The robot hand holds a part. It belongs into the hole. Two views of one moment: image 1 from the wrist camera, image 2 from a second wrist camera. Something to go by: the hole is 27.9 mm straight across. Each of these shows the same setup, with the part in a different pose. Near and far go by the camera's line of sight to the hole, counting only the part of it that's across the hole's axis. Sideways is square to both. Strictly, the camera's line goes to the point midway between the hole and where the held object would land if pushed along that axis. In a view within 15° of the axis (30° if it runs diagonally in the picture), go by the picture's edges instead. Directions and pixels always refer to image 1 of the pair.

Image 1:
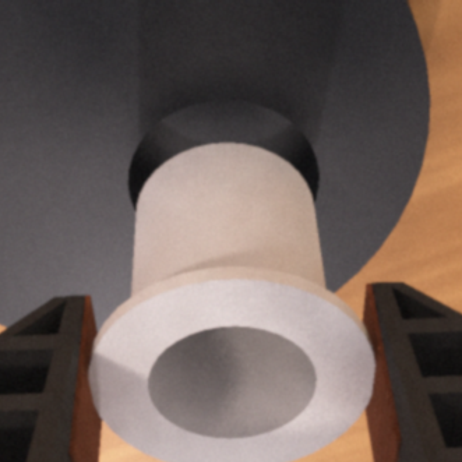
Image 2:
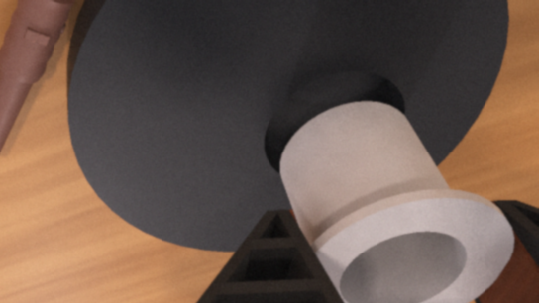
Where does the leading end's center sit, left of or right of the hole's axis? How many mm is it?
0.0 mm
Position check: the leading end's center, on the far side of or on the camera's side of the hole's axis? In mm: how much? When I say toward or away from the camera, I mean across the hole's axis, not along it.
0.0 mm
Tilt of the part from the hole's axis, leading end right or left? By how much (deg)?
0.0°
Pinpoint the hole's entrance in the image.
(223, 185)
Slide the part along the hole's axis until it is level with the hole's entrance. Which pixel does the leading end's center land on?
(223, 185)
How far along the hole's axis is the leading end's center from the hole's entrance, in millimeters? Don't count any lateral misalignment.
7.8 mm

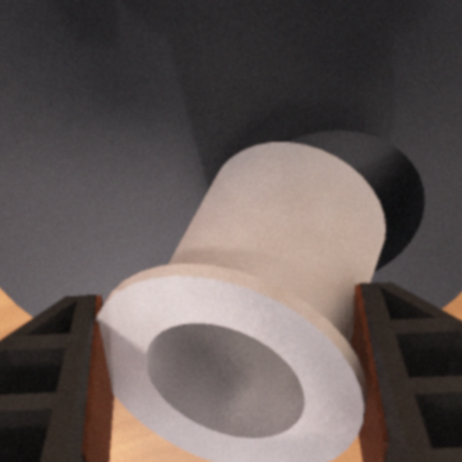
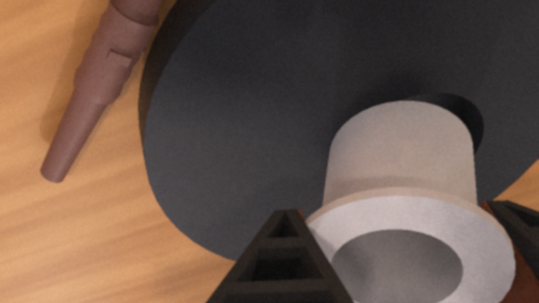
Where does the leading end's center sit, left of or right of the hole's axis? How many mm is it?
4.5 mm left
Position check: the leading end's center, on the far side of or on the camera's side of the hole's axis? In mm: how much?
3.9 mm to the camera's side
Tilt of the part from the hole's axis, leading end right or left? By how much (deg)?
20.1° right
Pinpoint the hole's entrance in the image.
(327, 214)
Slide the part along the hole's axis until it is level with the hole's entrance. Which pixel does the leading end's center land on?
(293, 197)
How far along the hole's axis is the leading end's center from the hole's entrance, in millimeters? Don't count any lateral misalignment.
4.9 mm

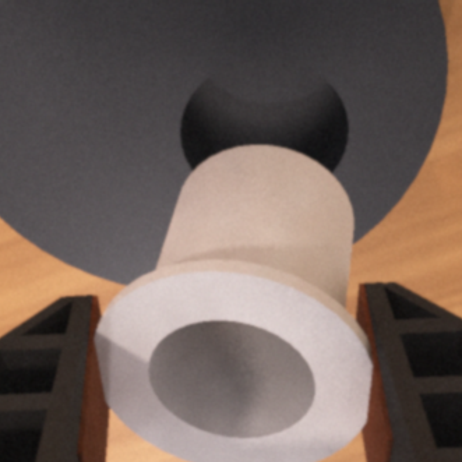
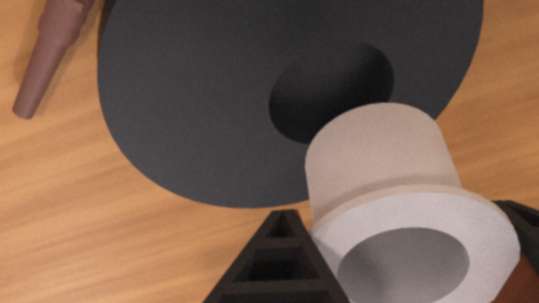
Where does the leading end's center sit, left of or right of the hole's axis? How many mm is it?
0.1 mm left
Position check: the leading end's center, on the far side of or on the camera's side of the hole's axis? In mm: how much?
5.1 mm to the camera's side
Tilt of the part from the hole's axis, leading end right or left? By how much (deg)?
7.7° right
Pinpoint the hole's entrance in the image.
(264, 135)
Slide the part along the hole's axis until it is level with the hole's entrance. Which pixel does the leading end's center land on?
(262, 108)
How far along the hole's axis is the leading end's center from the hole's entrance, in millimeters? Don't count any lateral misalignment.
29.5 mm

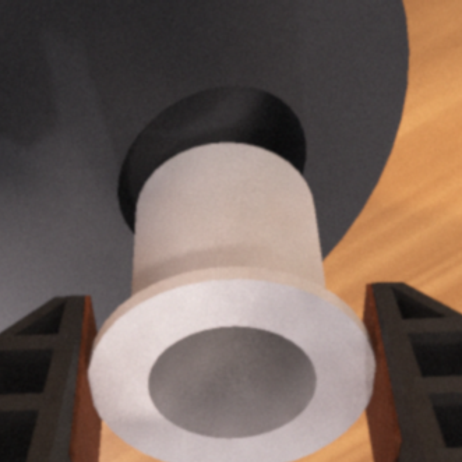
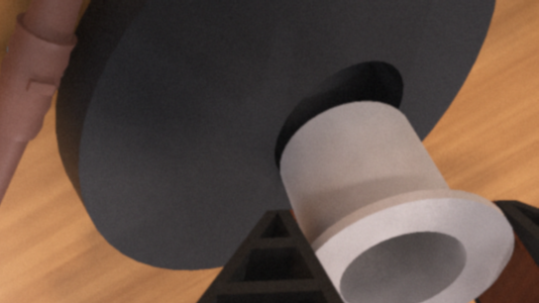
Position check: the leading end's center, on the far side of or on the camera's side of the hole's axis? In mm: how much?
4.1 mm to the far side
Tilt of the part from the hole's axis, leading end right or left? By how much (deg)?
16.4° right
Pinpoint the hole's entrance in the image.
(214, 176)
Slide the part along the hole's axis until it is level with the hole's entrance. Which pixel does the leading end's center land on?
(215, 201)
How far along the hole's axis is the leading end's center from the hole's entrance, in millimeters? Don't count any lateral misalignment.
4.1 mm
